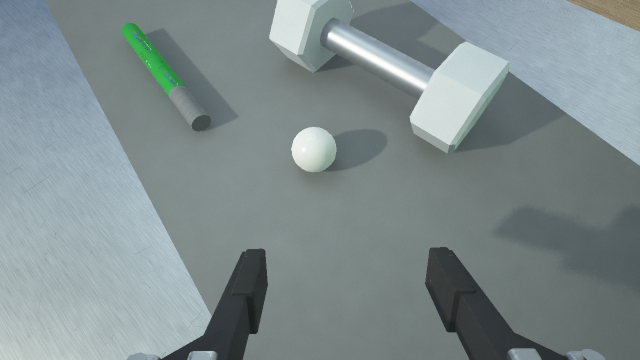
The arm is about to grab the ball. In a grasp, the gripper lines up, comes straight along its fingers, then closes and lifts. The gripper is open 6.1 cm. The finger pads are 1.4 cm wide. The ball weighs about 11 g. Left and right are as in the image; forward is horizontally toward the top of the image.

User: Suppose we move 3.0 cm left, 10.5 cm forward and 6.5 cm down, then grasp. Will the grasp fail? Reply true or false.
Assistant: true

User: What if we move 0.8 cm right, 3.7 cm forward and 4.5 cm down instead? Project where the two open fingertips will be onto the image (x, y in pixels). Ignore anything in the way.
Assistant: (297, 221) and (408, 220)

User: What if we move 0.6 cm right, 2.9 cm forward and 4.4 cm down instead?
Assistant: (294, 234) and (407, 233)
